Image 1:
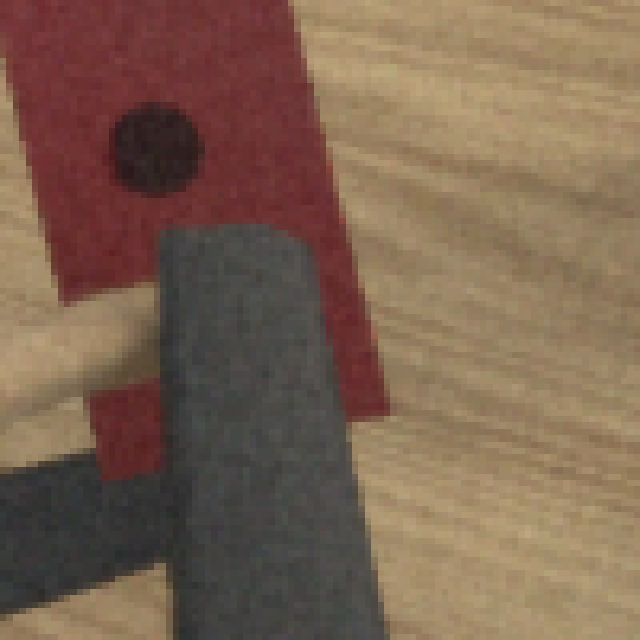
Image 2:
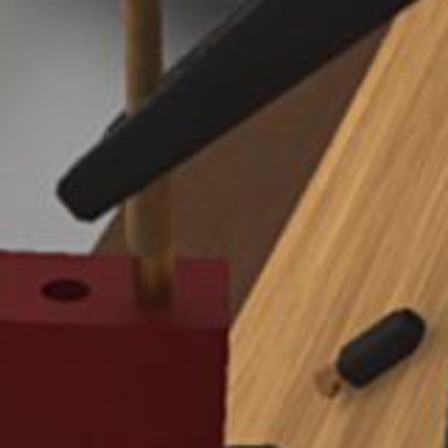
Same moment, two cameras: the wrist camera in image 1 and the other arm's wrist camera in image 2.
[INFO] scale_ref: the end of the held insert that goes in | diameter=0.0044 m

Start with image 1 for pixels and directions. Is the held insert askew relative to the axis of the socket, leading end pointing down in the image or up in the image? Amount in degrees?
0°
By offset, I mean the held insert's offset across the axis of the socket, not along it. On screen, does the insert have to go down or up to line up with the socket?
Up
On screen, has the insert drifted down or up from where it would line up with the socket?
Down
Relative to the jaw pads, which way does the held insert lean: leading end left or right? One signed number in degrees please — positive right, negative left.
13
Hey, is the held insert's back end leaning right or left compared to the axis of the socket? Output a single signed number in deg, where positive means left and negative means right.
11
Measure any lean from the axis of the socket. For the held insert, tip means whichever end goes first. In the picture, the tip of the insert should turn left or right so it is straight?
left
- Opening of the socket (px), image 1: (154, 150)
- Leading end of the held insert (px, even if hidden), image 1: (156, 324)
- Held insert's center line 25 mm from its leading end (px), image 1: (25, 374)
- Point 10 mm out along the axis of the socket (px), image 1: (147, 156)
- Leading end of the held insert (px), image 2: (153, 298)
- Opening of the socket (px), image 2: (65, 290)
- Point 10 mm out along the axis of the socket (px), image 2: (64, 197)
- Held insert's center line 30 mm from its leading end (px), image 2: (142, 20)
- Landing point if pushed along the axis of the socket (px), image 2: (153, 303)
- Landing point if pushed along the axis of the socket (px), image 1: (157, 323)
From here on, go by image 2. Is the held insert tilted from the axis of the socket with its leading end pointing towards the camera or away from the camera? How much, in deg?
Away, 10°
